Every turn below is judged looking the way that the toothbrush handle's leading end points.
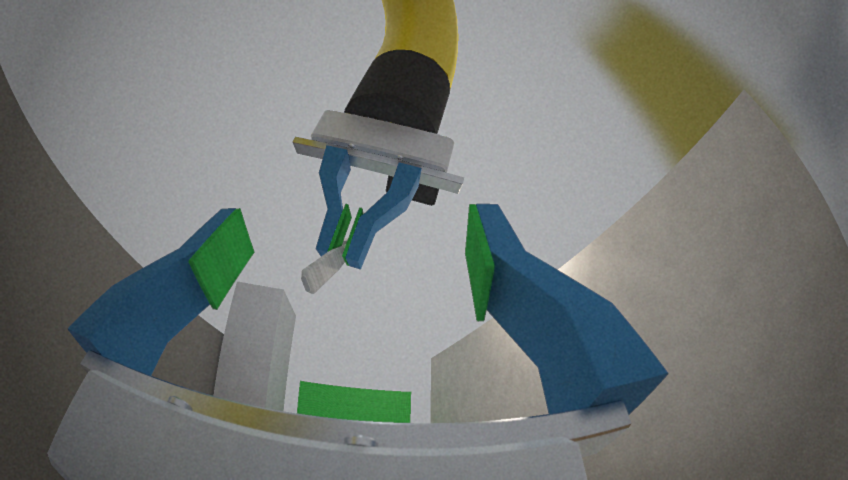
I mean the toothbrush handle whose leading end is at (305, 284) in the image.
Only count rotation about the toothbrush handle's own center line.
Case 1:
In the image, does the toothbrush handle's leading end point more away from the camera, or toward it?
Toward
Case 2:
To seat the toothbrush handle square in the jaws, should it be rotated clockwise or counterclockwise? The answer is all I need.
Counterclockwise
